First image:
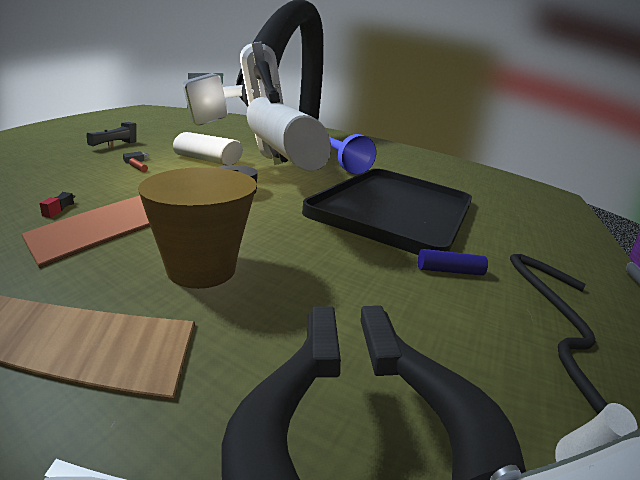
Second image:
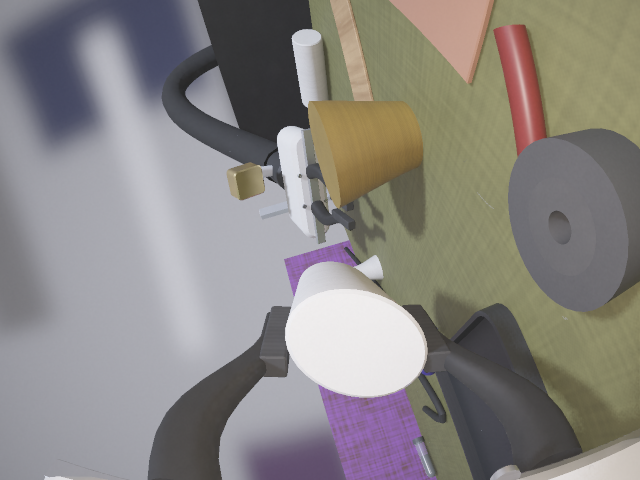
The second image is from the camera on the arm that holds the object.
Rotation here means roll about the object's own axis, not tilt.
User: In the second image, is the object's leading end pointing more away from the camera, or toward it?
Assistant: away

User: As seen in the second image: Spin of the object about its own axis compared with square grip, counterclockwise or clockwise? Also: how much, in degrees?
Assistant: 21.9° clockwise
